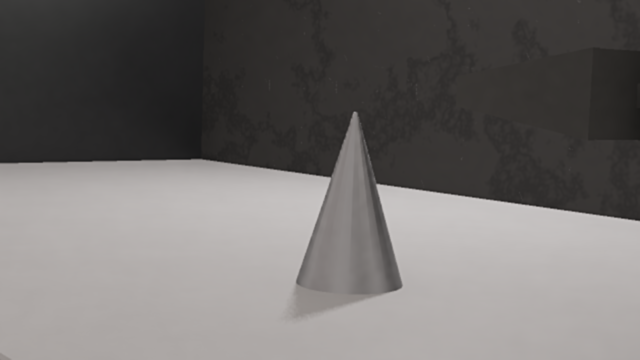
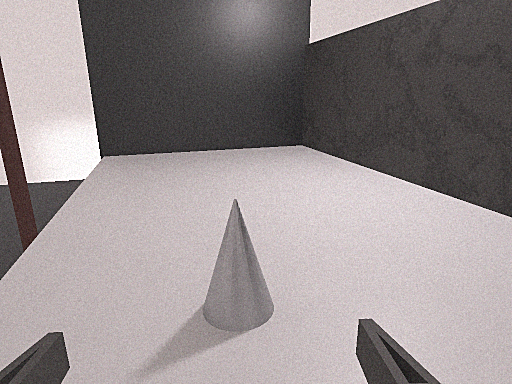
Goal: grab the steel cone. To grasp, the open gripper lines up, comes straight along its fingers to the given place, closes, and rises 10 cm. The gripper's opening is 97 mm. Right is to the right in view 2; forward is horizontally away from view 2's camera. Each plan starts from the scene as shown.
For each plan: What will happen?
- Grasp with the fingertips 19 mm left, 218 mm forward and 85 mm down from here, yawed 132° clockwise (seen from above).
It slips out of the fingers as they lift.
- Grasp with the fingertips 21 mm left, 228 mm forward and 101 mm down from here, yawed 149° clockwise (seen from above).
It slips out as the fingers close.
